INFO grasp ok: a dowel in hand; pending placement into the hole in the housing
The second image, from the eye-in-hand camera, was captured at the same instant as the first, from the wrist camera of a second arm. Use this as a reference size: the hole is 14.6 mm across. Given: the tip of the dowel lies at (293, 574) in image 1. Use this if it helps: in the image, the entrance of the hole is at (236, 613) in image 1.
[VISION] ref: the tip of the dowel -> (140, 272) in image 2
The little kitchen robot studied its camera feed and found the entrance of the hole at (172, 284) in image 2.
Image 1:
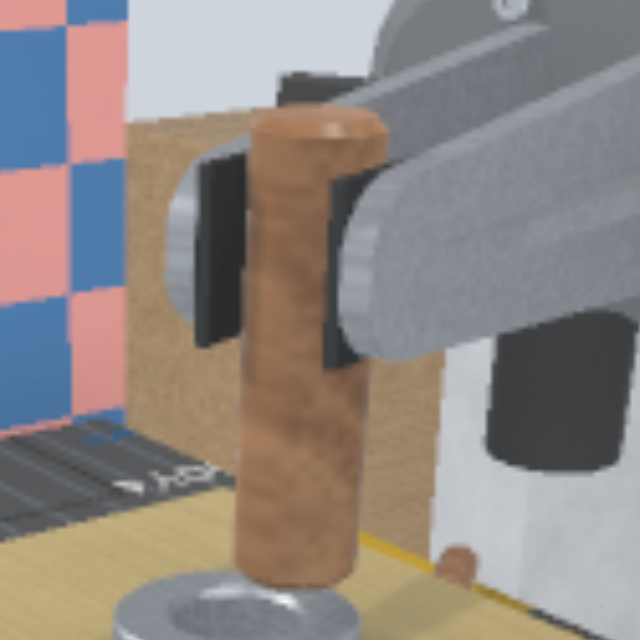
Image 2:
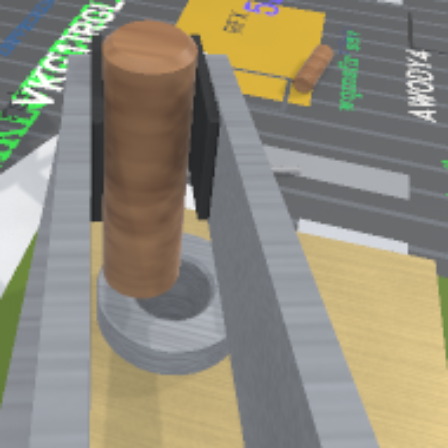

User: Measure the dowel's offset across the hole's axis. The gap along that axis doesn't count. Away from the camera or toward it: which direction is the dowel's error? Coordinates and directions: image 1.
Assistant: Toward the camera.
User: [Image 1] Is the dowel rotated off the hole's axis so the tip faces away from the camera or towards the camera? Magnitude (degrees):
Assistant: 0°
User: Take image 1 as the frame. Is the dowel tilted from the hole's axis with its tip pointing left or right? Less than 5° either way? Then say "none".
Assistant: none
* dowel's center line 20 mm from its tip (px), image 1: (304, 395)
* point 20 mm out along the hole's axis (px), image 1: (241, 441)
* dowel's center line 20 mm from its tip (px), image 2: (144, 188)
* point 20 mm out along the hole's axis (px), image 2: (179, 204)
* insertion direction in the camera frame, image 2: [-0.04, 0.85, 0.53]
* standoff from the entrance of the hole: 5.6 mm
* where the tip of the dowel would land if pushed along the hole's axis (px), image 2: (139, 293)
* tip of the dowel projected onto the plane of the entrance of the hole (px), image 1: (291, 620)
